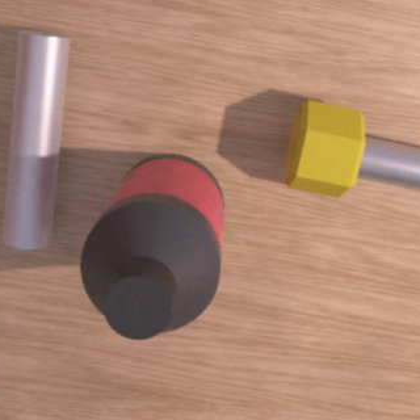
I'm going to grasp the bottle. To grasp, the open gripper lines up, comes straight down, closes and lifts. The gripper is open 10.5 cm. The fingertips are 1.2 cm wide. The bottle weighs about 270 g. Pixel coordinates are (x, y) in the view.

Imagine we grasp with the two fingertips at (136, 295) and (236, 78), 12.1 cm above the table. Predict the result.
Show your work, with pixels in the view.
Way in: a finger hits the bottle at (140, 327).
Answer: A finger hits the bottle on the way in.
